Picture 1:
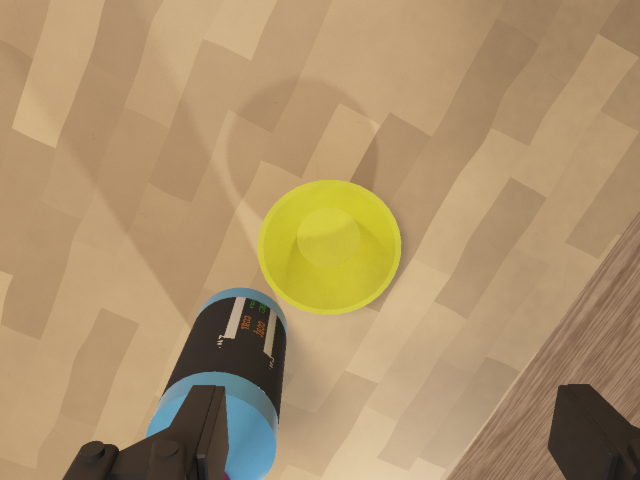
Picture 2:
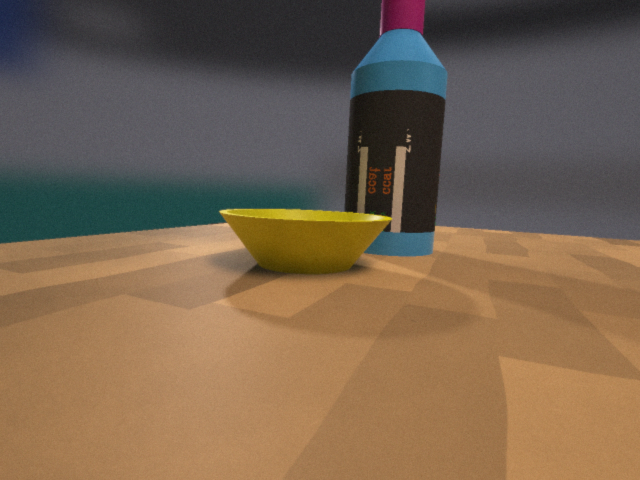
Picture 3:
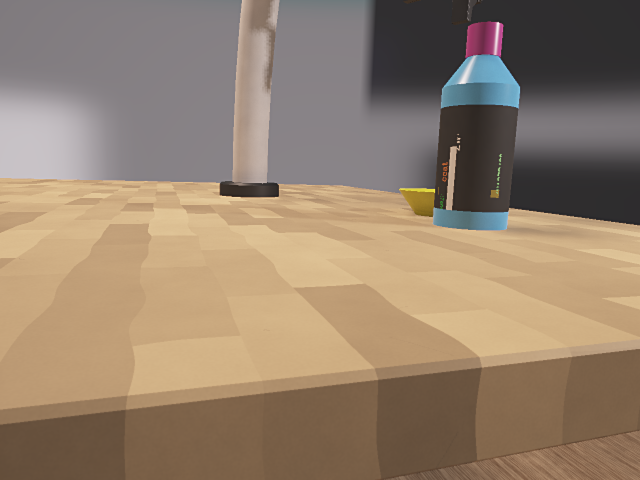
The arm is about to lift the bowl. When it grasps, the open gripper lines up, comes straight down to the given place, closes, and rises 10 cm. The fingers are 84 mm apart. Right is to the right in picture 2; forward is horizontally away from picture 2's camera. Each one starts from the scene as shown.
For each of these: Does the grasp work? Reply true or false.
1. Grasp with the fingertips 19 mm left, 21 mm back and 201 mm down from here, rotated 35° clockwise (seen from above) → false
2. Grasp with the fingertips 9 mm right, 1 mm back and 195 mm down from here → true
